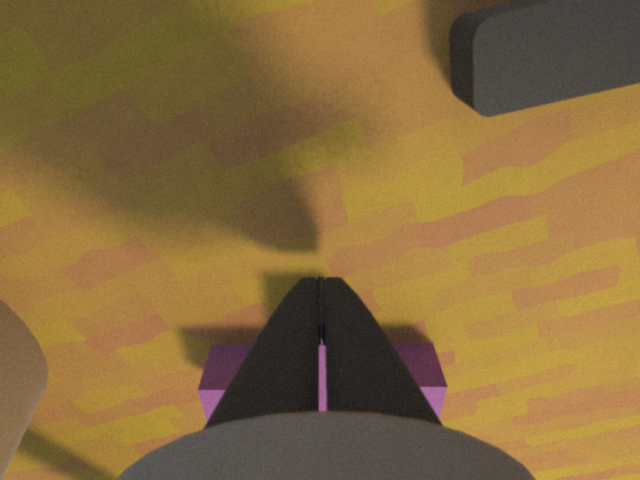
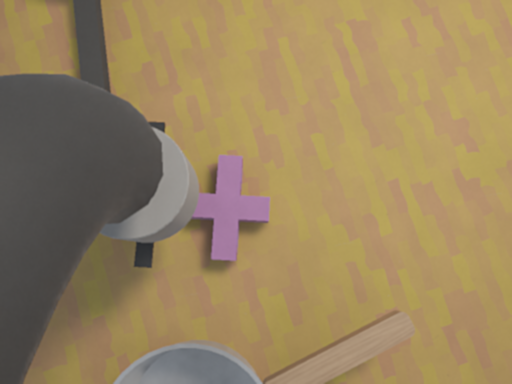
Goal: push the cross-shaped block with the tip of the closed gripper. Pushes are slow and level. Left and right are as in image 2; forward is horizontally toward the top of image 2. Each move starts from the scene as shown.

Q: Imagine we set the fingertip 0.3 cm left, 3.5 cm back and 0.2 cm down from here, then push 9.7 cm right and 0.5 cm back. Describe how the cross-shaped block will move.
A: It slides, and turns counterclockwise by about 50° (seen from above).

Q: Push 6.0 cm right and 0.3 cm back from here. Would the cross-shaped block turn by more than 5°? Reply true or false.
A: false

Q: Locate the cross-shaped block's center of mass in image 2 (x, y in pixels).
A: (227, 208)

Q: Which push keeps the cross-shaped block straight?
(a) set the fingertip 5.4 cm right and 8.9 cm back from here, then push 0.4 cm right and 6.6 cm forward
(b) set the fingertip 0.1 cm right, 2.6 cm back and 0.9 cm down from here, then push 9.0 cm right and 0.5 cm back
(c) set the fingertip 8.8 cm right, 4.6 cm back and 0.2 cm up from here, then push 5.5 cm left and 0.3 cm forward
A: (a)

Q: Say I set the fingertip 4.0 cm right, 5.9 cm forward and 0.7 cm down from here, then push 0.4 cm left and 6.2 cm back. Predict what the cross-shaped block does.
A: It slides, and turns counterclockwise by about 25° (seen from above).

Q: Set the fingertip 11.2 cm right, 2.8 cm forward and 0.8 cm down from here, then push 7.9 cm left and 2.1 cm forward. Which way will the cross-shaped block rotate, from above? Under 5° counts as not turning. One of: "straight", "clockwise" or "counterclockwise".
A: counterclockwise

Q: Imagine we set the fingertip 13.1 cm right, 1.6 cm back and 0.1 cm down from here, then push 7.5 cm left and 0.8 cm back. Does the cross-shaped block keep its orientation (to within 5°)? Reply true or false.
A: false

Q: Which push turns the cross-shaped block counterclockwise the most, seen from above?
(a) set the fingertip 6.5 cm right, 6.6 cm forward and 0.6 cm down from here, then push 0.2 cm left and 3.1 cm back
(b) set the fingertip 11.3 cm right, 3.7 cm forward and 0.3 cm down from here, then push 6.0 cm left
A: (b)
